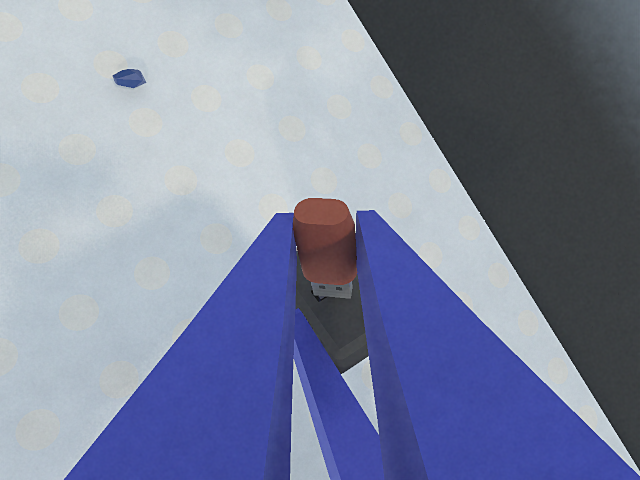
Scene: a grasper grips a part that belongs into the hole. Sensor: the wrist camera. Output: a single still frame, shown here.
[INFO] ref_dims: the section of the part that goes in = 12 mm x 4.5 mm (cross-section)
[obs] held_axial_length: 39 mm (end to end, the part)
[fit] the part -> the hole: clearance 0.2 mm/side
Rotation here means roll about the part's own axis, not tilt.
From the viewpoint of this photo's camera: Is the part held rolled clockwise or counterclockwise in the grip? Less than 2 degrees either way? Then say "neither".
Clockwise
